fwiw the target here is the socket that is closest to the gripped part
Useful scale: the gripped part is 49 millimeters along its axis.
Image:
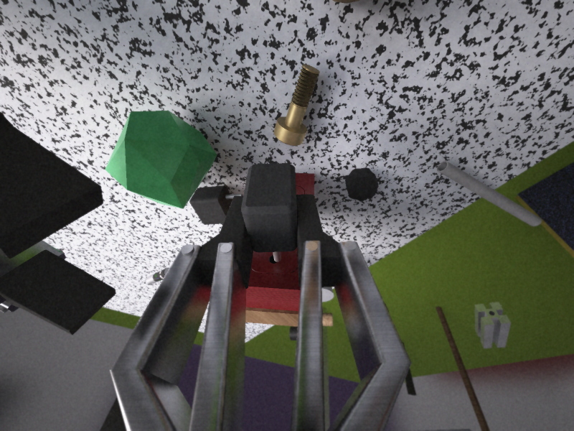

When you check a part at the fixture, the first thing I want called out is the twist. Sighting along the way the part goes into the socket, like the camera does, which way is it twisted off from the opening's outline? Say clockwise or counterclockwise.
counterclockwise
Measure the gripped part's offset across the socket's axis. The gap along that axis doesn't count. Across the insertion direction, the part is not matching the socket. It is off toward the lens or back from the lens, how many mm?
Toward the lens, 2.2 mm.
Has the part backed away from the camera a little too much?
No
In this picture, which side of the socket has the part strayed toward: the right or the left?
It has strayed toward the right.
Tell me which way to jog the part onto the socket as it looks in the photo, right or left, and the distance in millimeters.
Left, 1.3 millimeters
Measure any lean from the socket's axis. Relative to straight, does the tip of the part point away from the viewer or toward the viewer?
away
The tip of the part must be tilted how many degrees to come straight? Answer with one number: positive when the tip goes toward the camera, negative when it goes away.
+4°
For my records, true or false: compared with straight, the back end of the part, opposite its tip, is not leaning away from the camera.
True
